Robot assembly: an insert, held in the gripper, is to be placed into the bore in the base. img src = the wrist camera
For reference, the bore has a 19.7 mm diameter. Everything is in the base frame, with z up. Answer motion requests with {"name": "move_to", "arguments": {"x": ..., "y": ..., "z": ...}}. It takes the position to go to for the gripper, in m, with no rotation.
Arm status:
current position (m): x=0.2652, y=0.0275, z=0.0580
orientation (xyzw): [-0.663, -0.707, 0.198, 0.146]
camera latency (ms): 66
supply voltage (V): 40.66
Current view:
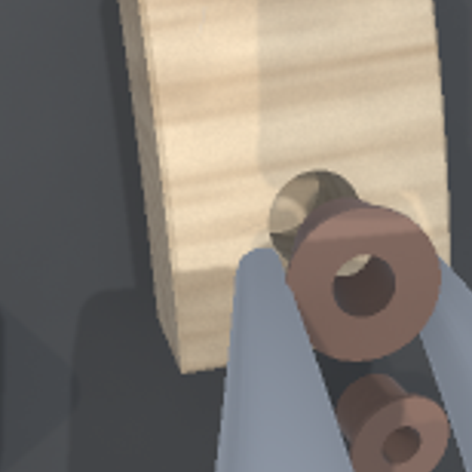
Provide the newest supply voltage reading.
40.66 V
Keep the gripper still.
{"name": "move_to", "arguments": {"x": 0.2652, "y": 0.0275, "z": 0.0580}}
